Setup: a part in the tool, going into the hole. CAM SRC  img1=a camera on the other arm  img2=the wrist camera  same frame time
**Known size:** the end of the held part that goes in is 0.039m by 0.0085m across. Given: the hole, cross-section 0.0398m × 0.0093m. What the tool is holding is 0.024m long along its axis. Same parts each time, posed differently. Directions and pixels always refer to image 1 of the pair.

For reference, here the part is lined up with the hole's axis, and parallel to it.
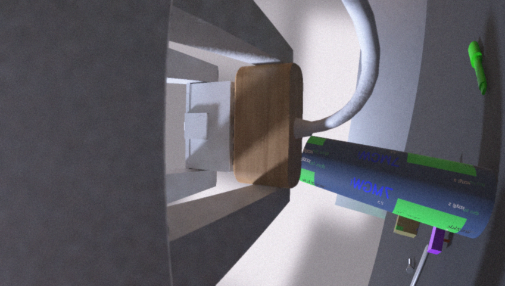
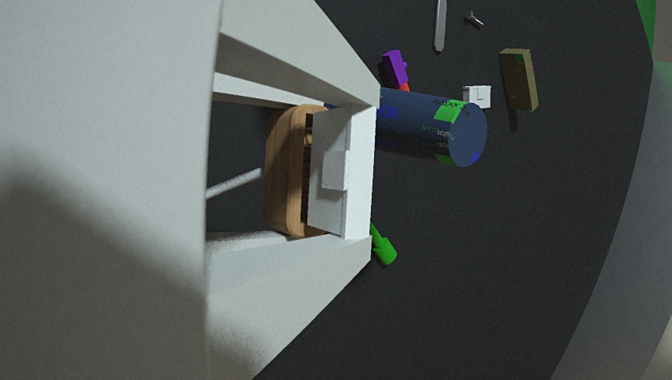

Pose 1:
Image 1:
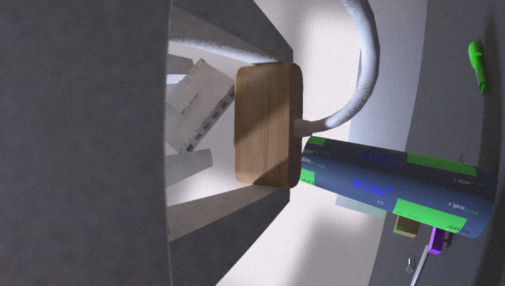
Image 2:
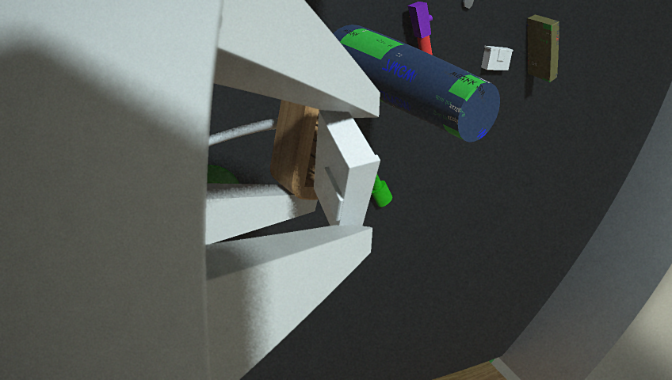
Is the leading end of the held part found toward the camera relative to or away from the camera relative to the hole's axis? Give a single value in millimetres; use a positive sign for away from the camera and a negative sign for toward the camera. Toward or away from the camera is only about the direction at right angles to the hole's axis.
-6
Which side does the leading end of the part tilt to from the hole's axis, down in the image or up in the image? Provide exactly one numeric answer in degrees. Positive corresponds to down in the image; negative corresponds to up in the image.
31
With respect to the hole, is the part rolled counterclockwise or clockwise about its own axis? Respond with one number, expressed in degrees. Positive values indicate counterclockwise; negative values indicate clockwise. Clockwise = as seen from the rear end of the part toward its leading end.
23
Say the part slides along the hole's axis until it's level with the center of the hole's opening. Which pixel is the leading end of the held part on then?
(237, 120)
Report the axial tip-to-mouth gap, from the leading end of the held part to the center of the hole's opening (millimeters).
13

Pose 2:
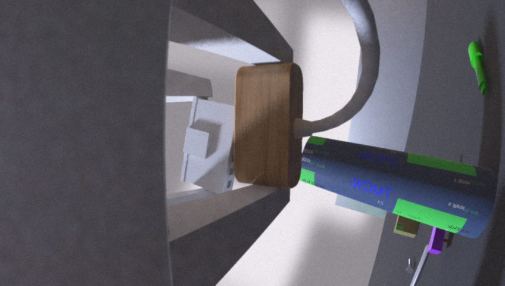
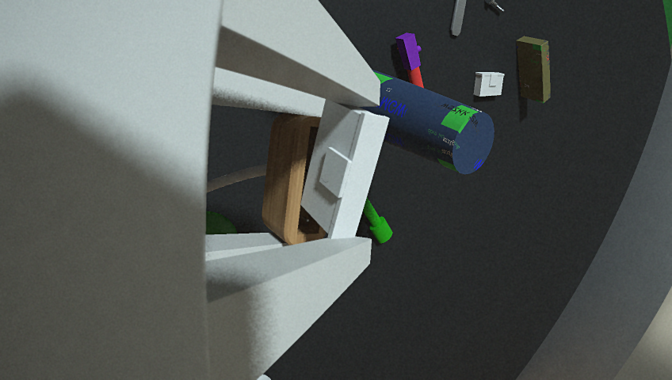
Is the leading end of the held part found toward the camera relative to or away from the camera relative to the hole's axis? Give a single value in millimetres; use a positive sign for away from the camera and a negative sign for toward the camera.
0
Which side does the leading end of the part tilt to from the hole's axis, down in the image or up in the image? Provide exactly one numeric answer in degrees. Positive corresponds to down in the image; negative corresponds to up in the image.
11
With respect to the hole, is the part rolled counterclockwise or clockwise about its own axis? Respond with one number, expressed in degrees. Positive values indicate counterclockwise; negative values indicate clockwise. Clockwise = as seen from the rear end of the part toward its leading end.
0
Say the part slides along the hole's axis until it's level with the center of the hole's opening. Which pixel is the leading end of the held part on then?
(243, 152)
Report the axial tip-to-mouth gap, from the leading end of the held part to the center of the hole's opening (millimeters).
4

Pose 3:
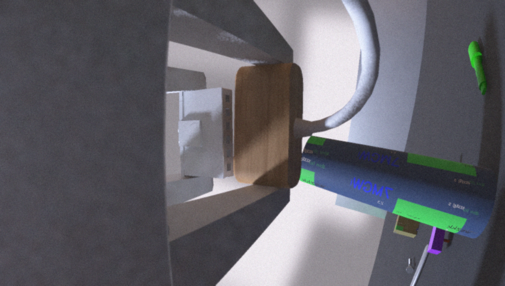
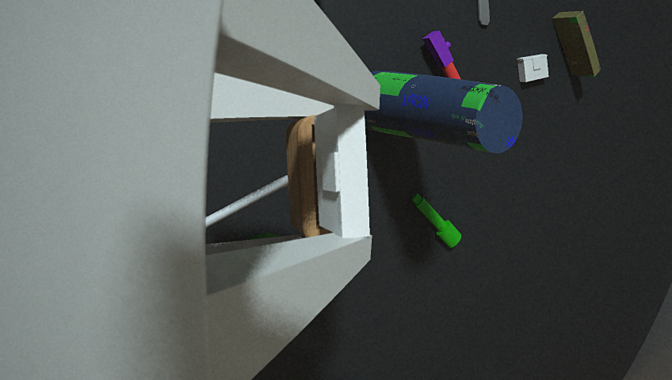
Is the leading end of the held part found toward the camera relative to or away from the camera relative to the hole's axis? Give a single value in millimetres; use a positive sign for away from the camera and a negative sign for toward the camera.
-1
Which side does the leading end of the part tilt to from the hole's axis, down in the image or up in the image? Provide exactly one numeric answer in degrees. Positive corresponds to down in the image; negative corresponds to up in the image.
-2
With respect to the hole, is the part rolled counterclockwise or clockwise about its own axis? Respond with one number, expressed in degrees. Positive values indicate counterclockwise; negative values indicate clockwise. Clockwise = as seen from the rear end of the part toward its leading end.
0
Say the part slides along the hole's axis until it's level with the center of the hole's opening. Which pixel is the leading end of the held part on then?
(242, 133)
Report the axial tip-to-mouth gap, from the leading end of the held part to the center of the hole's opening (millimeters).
7

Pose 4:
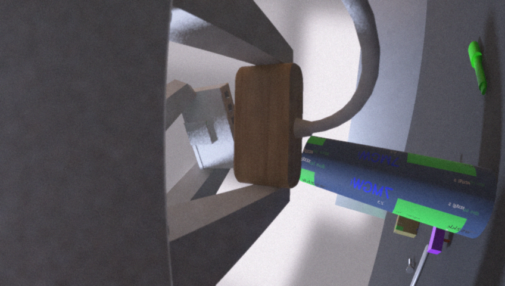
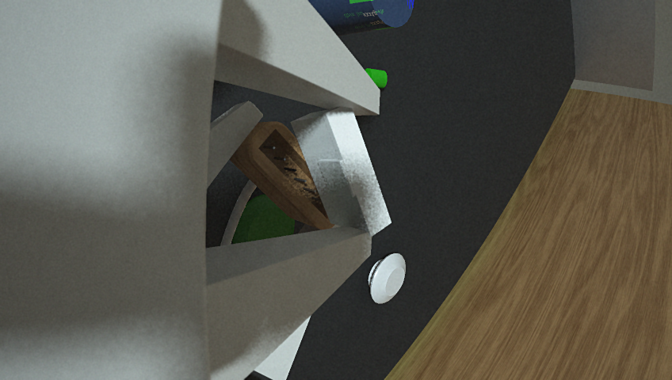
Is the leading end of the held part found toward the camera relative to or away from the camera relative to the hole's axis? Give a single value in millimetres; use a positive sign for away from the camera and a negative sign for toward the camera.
4
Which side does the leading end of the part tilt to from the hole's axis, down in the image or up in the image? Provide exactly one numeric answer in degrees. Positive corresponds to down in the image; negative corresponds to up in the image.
-5
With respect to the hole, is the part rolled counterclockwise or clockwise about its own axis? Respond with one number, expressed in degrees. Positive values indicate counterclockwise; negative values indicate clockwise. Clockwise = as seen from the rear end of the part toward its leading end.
-23
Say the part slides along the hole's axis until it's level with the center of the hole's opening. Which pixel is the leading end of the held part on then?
(248, 126)
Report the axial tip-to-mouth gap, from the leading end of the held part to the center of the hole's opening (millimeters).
7

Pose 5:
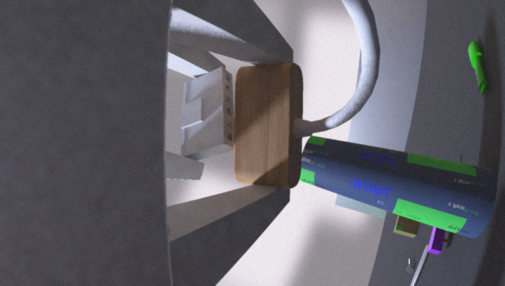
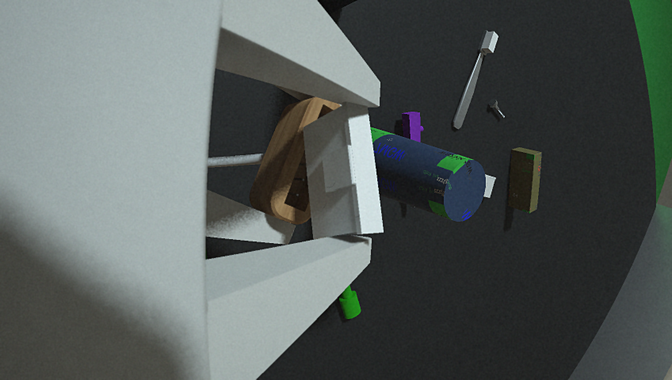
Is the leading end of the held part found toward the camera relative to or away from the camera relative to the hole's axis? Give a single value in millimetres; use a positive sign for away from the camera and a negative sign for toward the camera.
1
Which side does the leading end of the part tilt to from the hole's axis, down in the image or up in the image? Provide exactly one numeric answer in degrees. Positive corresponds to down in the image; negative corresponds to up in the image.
-17
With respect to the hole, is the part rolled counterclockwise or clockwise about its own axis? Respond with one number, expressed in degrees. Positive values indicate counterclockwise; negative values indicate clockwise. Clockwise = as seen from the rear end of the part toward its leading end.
20
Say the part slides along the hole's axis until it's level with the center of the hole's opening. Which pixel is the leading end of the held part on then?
(245, 105)
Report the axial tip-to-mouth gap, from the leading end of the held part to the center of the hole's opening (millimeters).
8
